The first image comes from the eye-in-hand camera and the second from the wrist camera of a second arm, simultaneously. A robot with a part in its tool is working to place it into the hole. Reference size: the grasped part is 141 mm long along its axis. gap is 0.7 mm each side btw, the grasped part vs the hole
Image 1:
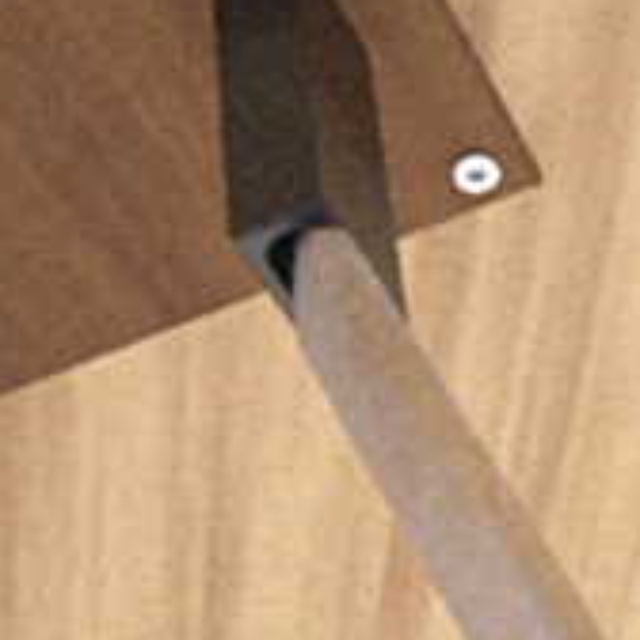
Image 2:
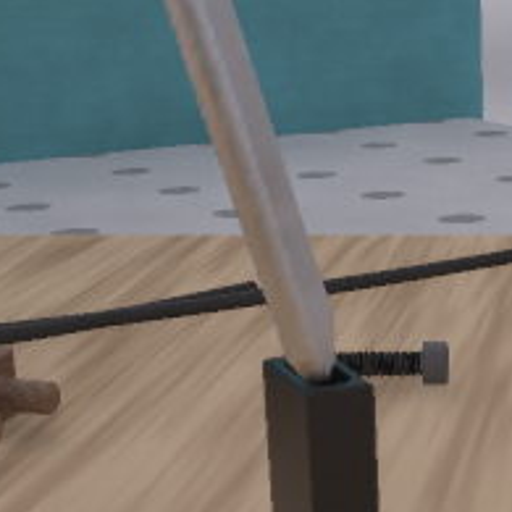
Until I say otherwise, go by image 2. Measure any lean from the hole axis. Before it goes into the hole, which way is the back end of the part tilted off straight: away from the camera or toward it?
The back end is tilted 6° toward the camera.

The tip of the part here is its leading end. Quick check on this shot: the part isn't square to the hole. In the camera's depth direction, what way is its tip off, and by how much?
Away from the camera, 6°

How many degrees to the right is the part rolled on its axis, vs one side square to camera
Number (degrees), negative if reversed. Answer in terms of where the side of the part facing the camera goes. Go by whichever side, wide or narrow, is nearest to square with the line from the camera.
-18

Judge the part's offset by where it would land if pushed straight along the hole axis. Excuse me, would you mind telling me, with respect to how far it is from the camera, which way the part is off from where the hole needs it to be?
Too near the camera

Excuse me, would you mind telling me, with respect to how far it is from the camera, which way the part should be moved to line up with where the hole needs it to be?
Farther from the camera

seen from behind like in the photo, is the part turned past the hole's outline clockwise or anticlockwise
clockwise

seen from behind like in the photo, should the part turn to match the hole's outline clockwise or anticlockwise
anticlockwise

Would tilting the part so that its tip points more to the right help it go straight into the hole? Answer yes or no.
no

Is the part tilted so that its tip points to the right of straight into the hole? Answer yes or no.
yes
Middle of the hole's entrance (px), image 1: x=322, y=289
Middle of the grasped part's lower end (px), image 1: x=310, y=270
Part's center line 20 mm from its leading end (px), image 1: x=390, y=402
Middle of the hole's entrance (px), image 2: x=316, y=370
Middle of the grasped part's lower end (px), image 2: x=321, y=369
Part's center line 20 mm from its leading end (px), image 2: x=268, y=210
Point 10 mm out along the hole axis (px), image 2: x=311, y=287
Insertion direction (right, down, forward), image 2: [0.03, 0.96, 0.29]
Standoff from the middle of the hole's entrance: 1 mm
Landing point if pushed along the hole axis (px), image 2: x=321, y=377
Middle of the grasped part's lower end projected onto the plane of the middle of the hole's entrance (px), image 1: x=310, y=263

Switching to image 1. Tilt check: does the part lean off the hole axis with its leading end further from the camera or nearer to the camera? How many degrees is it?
7° further

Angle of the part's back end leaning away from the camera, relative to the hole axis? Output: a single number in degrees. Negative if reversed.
-7
